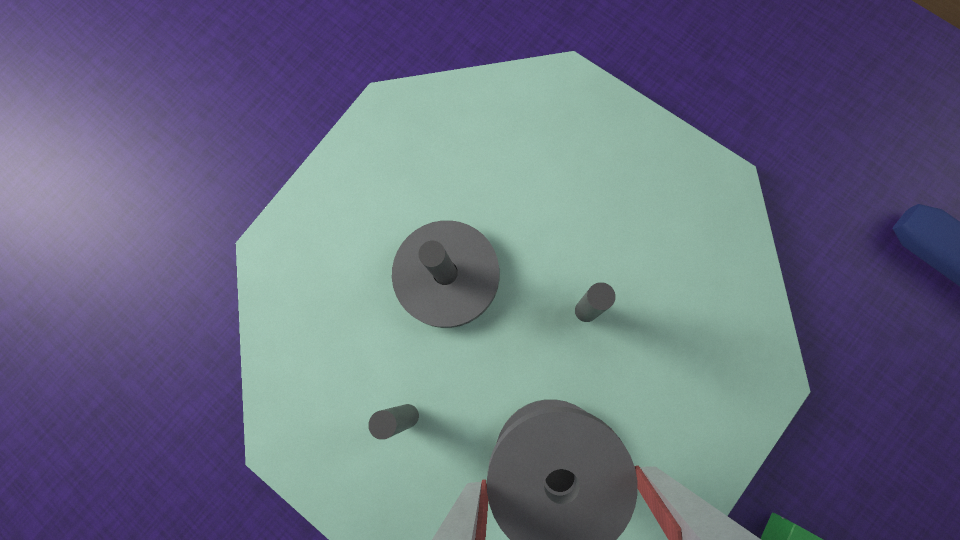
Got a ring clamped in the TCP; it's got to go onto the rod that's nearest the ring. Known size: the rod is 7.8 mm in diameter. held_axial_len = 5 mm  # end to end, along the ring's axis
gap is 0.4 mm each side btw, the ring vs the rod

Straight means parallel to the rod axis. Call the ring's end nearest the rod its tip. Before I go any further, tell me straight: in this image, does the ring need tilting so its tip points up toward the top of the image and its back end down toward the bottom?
No

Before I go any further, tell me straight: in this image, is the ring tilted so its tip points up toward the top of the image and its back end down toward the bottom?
Yes
